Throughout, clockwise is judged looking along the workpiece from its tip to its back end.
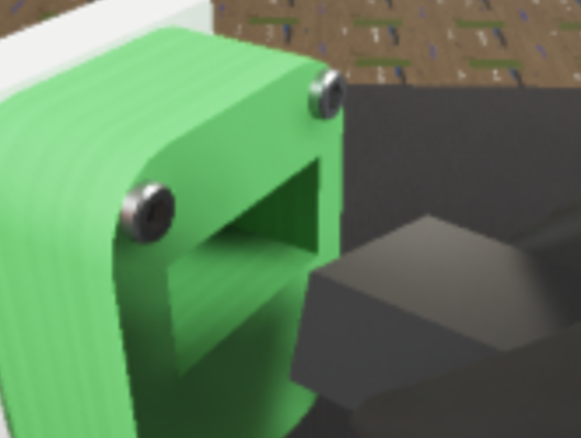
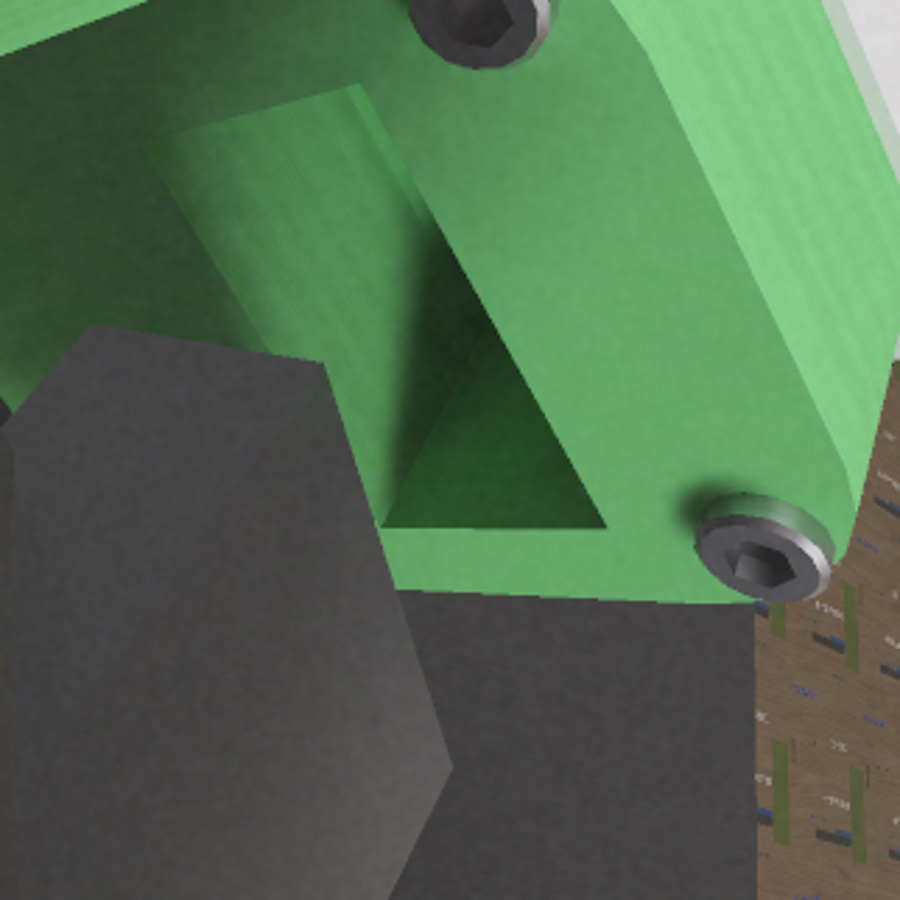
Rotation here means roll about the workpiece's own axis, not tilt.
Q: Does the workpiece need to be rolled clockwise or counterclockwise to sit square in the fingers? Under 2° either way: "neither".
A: Clockwise
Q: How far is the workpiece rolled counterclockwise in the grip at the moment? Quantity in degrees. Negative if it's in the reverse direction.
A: 15.5
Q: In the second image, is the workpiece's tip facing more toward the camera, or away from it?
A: Away
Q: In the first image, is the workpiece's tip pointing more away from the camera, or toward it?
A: Away
